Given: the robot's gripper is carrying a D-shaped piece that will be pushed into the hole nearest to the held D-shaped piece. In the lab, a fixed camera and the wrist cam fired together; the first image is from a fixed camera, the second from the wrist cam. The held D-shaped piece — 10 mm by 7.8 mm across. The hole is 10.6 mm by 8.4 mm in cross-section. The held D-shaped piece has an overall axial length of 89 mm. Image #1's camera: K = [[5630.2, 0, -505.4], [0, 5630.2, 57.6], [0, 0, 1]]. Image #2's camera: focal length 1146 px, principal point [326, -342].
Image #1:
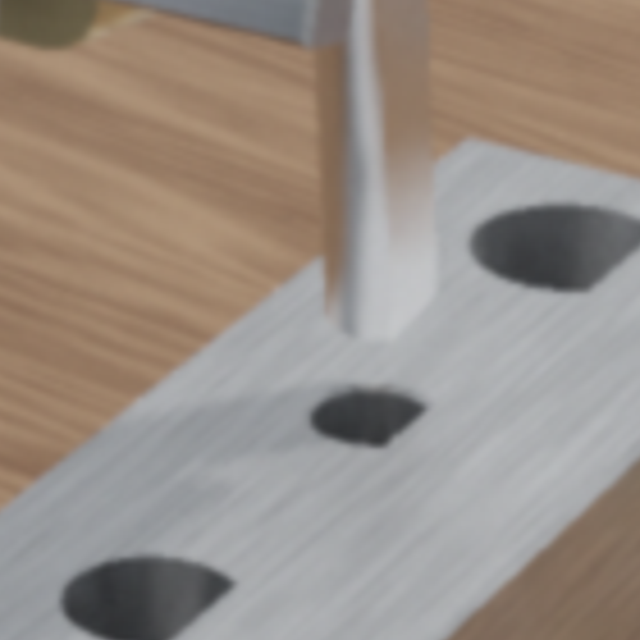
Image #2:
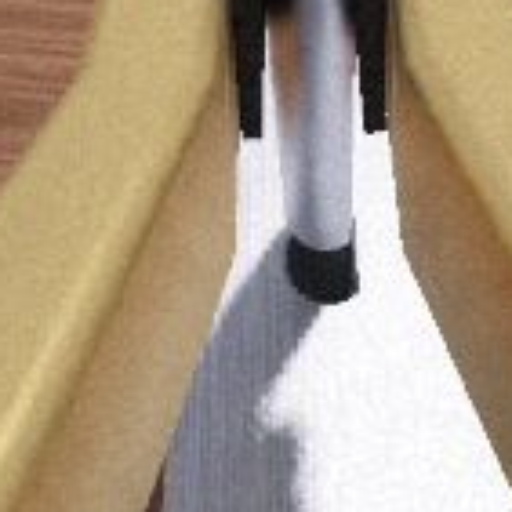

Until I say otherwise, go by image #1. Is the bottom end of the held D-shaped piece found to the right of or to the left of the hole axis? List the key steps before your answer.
Tip at [384, 309], hole at [372, 414]
Gap along the axis ≈ 9.1 mm
Pushed straight in, it lands at [382, 405]
Its miss has a component of 8.8 px right
Scale that way ≈ 11.9 px/mm
Offset = 8.8 / 11.9 = 0.7 mm
Answer: Right
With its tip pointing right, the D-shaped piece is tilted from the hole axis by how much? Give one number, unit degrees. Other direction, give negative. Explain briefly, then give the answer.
Tip at [384, 309]
20 mm back along its center line: [377, 105]
If it were straight, that would be at [389, 94]
The difference has a component of 12.7 px left
At about 12.2 px/mm, that's 12.7 / 12.2 = 1.0 mm
Its rear end leans asin(1.0 / 20) = 3° that way, so its tip points right
Answer: 3
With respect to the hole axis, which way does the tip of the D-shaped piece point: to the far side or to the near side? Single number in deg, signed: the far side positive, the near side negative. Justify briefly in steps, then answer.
Tip at [384, 309]
20 mm back along its center line: [377, 105]
If it were straight, that would be at [389, 94]
The difference has a component of 10.0 px to the near side
At about 5.07 px/mm, that's 10.0 / 5.07 = 2.0 mm
Its rear end leans asin(2.0 / 20) = 6° that way, so its tip points to the far side
Answer: 6
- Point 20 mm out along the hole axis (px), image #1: [378, 202]
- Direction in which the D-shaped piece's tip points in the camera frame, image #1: [0.11, 0.86, 0.49]
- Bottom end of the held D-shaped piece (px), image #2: [325, 205]
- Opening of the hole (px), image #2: [328, 255]
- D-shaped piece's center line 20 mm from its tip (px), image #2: [323, 140]
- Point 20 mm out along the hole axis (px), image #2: [326, 178]
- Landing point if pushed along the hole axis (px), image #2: [326, 239]
